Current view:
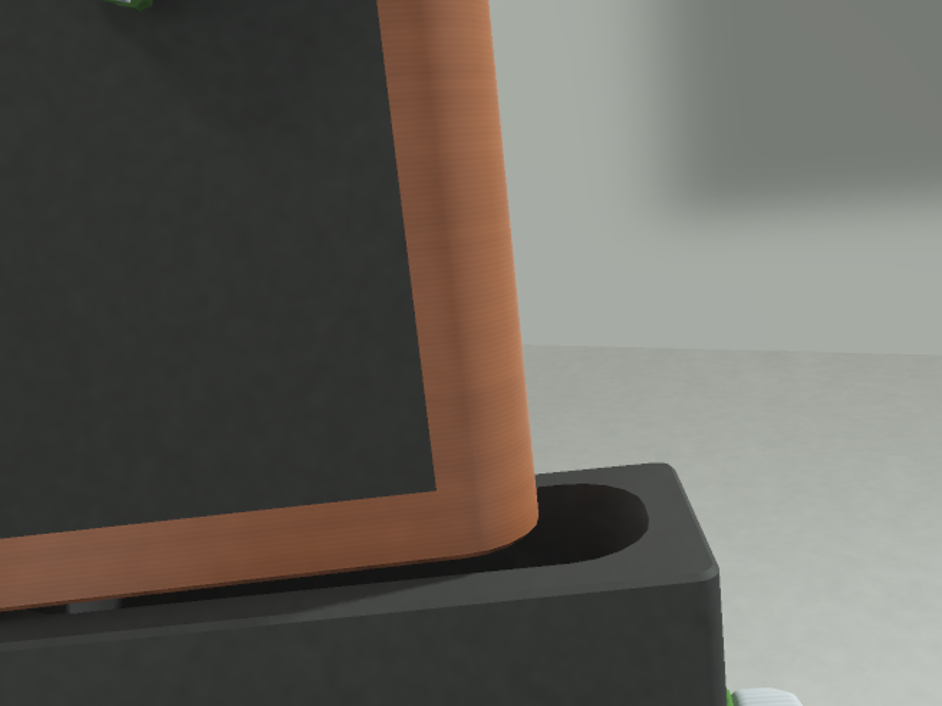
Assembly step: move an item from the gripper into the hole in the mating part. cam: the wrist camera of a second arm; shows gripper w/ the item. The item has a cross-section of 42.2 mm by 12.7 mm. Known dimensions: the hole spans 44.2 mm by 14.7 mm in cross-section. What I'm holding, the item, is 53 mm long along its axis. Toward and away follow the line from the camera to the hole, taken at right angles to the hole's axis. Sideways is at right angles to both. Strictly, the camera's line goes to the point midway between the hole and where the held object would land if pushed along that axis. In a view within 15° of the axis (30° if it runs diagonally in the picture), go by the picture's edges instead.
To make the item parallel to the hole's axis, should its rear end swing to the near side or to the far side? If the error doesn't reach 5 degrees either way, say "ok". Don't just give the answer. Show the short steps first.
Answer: Leading end at (239, 548)
30 mm back along its center line: (162, 108)
If it were straight, that would be at (161, 108)
The difference has a component of 0.3 px to the near side
At about 1.65 px/mm, that's 0.3 / 1.65 = 0.2 mm
Its rear end leans asin(0.2 / 30) = 0° that way
Final answer: ok
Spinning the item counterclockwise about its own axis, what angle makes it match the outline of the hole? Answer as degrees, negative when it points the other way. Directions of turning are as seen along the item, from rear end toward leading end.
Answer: -3
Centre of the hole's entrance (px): (345, 541)
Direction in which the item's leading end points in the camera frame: [0.08, 0.97, 0.22]
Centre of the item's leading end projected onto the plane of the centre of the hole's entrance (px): (242, 563)
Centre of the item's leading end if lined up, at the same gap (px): (343, 526)
